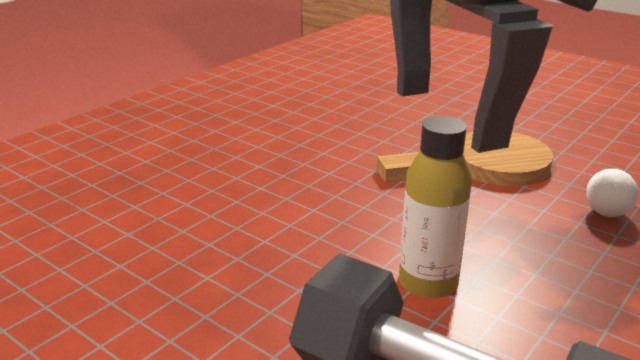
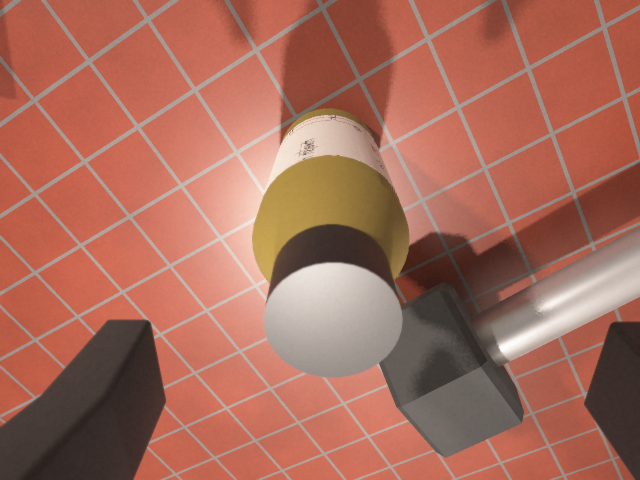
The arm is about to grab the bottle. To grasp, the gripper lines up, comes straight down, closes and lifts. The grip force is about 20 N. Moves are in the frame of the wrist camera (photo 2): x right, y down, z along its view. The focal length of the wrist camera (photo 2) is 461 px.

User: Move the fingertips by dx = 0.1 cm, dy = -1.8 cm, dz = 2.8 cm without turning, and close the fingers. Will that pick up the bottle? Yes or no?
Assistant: Yes
